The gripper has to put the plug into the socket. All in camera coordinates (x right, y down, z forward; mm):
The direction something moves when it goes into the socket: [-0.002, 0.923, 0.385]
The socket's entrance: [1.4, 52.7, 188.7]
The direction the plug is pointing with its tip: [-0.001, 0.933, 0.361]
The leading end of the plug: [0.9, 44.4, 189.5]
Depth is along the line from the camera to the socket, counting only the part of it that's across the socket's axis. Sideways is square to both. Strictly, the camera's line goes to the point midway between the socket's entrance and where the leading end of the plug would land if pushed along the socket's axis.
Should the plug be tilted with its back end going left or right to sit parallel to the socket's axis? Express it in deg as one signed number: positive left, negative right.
0

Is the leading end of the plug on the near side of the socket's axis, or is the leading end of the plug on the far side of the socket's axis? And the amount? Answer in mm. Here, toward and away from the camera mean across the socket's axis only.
4.0 mm to the far side

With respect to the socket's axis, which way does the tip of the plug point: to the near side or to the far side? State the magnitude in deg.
2° to the near side

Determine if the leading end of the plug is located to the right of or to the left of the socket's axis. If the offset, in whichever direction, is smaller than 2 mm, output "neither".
neither
